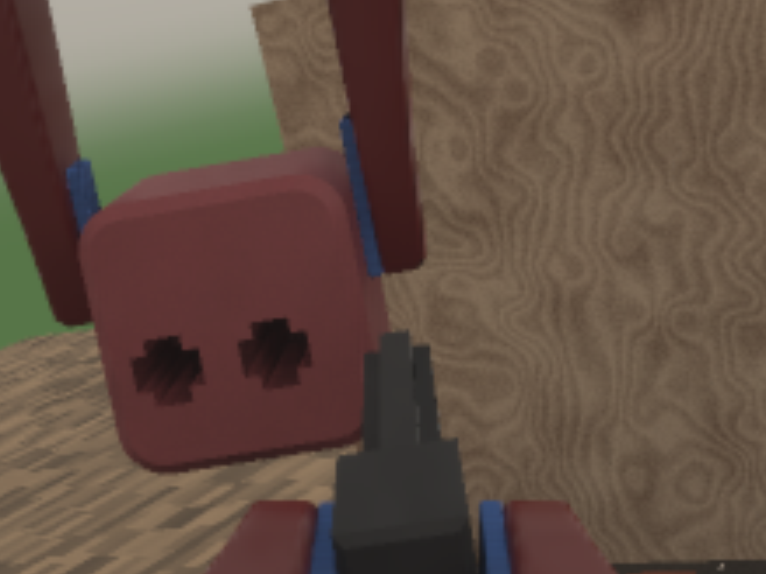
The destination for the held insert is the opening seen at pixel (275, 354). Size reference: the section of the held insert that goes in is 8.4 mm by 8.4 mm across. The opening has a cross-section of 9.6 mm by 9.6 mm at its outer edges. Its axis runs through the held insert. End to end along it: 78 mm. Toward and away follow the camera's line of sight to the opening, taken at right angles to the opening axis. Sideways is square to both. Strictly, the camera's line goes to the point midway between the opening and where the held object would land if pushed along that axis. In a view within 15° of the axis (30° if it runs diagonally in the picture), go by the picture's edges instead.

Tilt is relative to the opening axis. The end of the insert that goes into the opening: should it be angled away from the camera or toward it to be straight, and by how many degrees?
Toward the camera, 2°
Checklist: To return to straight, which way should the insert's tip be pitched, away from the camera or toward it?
The tip should be pitched 2° toward the camera.
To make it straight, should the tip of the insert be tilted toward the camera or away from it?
The tip should be tilted 2° toward the camera.
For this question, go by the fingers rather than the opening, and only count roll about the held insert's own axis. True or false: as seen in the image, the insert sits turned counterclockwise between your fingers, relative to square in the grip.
True
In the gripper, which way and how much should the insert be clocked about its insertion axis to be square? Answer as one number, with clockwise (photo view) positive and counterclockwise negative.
8°
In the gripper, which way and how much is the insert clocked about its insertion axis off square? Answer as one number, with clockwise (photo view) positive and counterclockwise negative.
-8°
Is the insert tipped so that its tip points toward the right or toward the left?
Its tip points toward the left.
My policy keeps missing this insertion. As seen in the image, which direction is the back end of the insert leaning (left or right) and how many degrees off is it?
Right, 4 degrees
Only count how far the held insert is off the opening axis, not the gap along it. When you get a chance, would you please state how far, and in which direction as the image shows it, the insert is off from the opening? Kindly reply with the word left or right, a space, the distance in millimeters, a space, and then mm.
right 15.7 mm
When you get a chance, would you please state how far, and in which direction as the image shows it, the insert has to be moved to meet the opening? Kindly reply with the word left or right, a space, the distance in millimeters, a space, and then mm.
left 15.7 mm
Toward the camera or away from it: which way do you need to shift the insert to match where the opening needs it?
Away
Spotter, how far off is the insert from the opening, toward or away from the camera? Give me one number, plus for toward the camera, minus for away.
+7.5 mm
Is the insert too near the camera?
Yes
